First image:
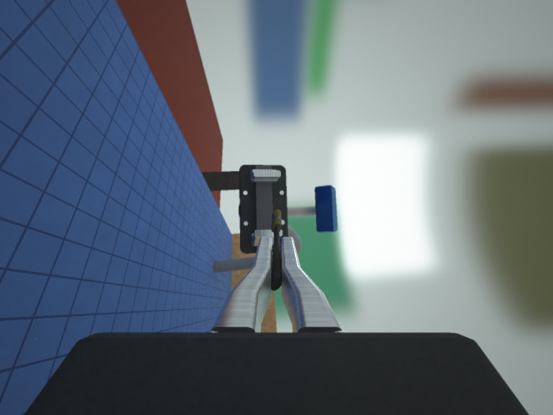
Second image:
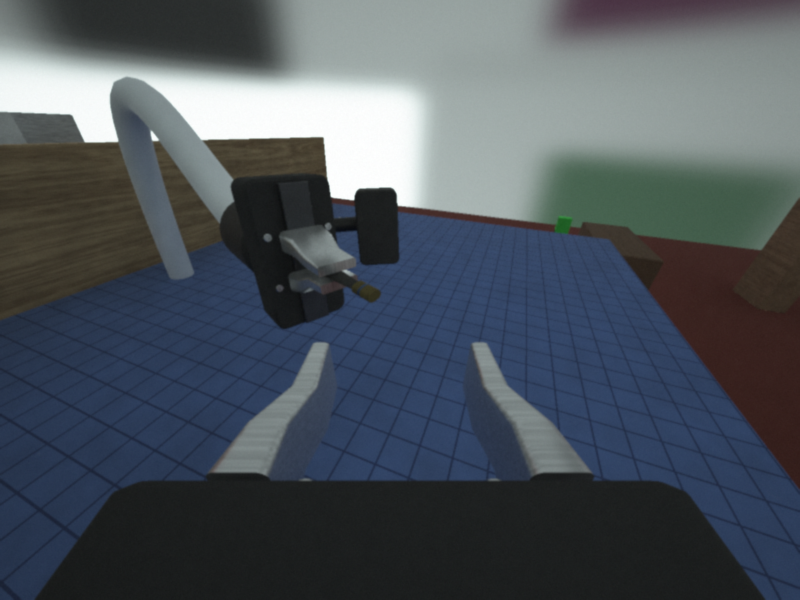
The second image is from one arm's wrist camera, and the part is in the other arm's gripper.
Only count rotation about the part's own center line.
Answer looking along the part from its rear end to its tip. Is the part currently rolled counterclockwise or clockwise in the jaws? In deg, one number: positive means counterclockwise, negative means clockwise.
-19.1

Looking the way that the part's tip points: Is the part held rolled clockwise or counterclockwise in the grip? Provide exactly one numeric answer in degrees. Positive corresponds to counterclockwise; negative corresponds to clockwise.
-19.1

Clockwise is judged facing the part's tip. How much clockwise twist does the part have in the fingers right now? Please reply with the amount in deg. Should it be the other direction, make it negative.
-19.1

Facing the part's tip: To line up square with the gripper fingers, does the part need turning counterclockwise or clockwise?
clockwise
